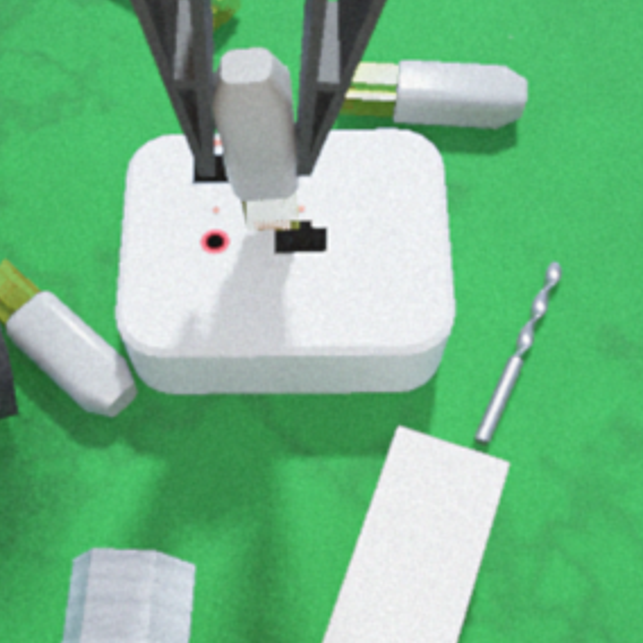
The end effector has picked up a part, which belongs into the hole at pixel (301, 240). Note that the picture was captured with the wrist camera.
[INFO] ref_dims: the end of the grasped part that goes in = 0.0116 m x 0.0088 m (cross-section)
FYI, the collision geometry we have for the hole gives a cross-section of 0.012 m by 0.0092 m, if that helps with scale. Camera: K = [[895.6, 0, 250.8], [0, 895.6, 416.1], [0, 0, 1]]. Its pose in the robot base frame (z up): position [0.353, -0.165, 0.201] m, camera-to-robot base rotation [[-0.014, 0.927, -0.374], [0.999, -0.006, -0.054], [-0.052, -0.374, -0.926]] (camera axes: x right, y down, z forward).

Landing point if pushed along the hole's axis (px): [273, 230]
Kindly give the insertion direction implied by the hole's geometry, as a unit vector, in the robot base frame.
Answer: [0.00, 0.00, -1.00]
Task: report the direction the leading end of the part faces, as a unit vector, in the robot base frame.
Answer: [-0.03, 0.07, -1.00]
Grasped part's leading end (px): [272, 217]
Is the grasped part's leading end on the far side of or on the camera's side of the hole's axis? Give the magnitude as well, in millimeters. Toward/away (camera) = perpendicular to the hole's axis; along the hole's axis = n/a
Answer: 3 mm to the far side
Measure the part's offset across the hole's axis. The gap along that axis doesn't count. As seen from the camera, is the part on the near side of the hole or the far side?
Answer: far
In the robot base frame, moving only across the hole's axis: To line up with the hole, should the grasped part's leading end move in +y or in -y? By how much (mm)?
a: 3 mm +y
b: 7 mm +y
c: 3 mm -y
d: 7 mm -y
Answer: b
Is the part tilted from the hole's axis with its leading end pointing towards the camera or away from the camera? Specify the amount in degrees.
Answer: 2 degrees away
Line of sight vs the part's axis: 33 degrees
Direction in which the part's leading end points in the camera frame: [0.12, 0.35, 0.93]
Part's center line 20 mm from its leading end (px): [263, 163]
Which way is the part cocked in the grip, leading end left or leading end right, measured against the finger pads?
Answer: Right
